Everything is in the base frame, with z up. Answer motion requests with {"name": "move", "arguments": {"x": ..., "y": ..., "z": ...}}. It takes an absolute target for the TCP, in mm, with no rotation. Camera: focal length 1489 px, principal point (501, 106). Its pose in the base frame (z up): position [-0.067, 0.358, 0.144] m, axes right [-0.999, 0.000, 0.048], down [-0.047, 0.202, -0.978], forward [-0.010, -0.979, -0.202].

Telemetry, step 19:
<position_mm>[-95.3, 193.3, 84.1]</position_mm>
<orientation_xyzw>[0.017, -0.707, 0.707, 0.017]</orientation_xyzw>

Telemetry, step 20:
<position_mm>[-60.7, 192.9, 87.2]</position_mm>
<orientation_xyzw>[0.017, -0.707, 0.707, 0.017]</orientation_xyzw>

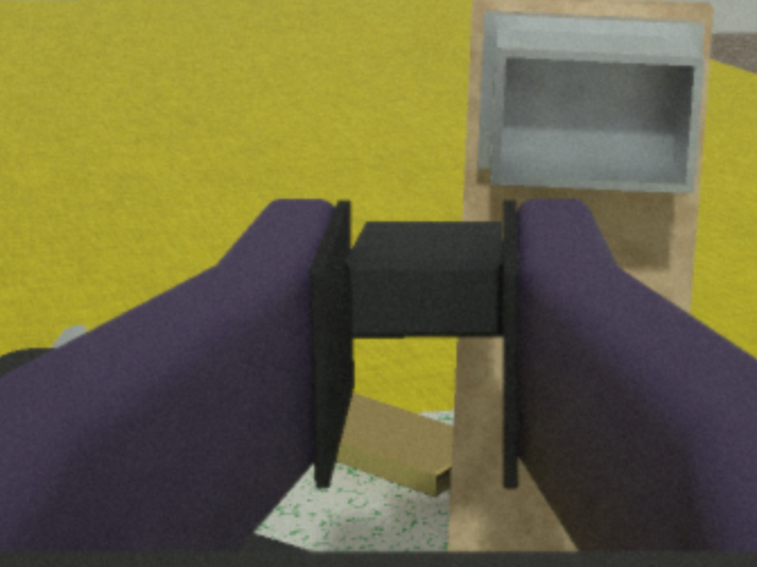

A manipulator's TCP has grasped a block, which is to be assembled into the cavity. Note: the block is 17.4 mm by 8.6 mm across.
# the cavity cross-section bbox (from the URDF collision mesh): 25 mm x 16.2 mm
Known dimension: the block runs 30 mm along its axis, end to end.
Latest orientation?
[0.017, -0.707, 0.707, 0.017]
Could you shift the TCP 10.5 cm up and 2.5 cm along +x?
{"name": "move", "arguments": {"x": -35.7, "y": 192.9, "z": 192.2}}
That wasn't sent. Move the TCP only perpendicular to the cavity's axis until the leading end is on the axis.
{"name": "move", "arguments": {"x": -81.3, "y": 192.9, "z": 103.8}}
